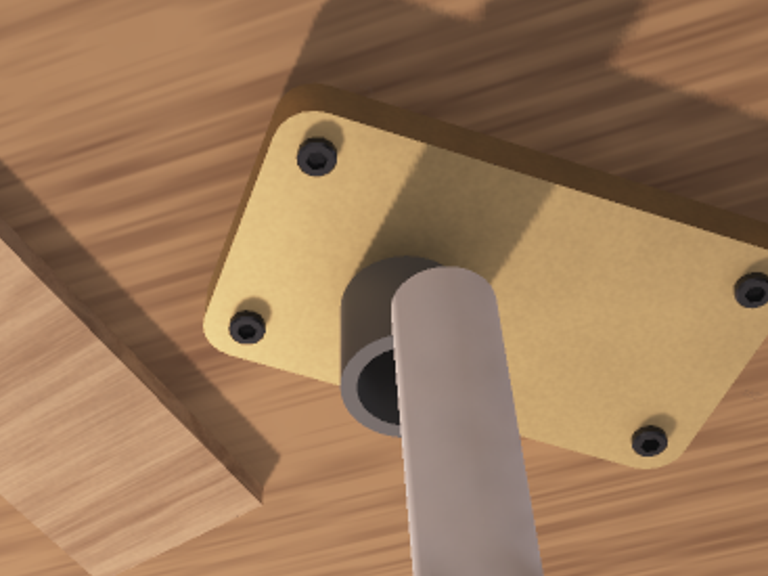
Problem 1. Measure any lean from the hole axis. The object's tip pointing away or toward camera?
toward
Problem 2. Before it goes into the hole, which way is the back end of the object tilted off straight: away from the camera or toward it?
The back end is tilted 3° away from the camera.
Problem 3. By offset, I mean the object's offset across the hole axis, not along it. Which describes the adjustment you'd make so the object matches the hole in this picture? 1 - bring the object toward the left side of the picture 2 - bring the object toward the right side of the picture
1
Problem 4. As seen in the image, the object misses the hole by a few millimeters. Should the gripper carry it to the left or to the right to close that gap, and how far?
To the left, 4 mm
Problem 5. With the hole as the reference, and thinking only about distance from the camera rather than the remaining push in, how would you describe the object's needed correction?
Further from the camera
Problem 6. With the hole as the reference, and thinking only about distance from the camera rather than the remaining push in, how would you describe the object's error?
Closer to the camera than the target
